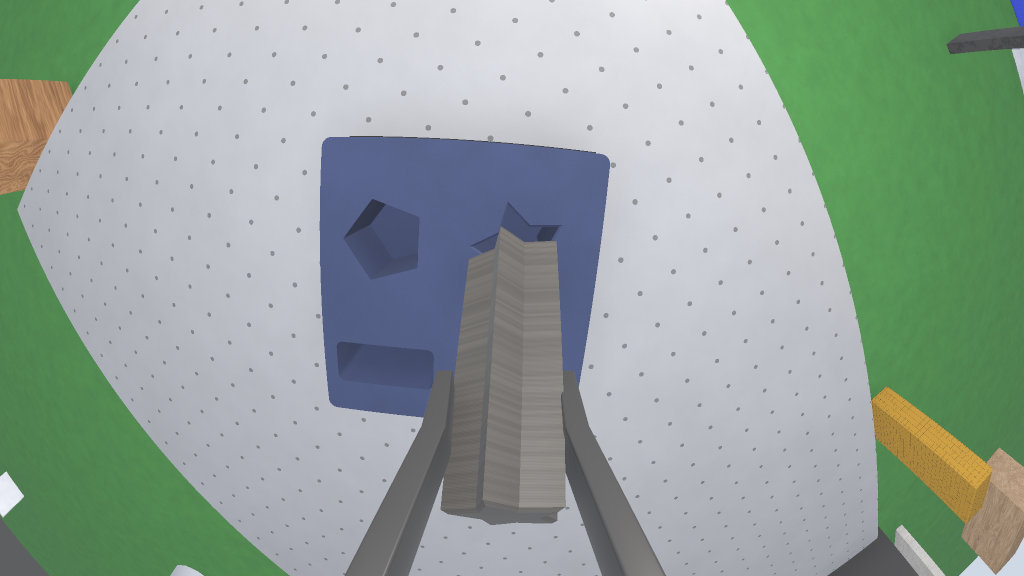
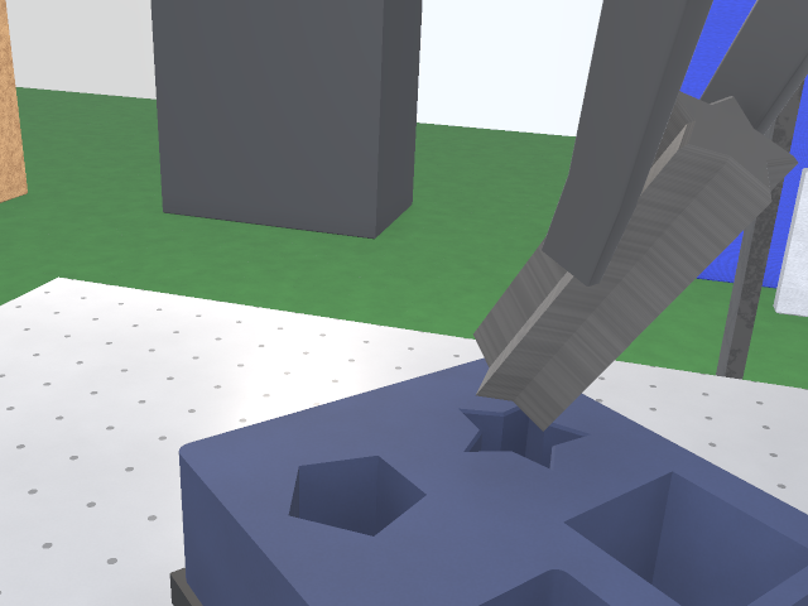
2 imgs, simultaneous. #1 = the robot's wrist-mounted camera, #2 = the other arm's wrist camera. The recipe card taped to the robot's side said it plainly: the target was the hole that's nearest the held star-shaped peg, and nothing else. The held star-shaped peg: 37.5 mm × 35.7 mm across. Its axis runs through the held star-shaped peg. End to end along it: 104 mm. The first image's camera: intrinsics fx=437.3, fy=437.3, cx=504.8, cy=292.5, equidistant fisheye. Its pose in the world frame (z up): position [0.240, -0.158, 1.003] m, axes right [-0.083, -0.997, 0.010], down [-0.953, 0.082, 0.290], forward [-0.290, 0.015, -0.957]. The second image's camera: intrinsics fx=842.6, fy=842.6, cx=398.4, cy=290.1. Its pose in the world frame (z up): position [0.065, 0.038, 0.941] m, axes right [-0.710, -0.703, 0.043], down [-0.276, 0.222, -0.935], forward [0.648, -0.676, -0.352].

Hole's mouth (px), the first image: [519, 250]
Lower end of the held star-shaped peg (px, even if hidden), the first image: [516, 257]
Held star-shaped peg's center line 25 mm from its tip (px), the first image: [514, 305]
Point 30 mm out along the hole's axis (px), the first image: [522, 265]
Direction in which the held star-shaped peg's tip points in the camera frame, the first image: [0.04, -0.77, 0.63]
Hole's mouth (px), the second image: [519, 431]
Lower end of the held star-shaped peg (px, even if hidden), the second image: [518, 377]
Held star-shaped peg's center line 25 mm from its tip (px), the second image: [558, 332]
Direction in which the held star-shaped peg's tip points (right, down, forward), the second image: [-0.36, 0.60, 0.71]
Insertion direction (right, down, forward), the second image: [-0.04, 0.94, 0.35]
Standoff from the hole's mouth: 19.4 mm
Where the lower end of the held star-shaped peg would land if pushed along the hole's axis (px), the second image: [513, 432]
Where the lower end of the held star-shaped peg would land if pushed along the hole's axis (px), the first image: [514, 248]

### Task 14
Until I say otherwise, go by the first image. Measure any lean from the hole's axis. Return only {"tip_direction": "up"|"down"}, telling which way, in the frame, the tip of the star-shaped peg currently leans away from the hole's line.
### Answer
{"tip_direction": "up"}

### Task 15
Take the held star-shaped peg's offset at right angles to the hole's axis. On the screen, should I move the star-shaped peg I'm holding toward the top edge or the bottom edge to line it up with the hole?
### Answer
bottom

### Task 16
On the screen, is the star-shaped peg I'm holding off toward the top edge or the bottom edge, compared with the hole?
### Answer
top

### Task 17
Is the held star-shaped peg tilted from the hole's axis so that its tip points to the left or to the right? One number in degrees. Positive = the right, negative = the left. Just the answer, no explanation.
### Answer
3

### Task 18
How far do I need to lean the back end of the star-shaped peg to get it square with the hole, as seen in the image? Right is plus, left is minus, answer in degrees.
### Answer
3°

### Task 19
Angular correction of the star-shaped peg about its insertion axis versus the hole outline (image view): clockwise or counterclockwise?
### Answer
clockwise

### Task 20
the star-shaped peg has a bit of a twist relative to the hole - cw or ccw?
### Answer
ccw

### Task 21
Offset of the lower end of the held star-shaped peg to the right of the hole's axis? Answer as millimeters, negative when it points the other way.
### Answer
-2.0

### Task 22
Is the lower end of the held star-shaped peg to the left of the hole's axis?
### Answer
Yes
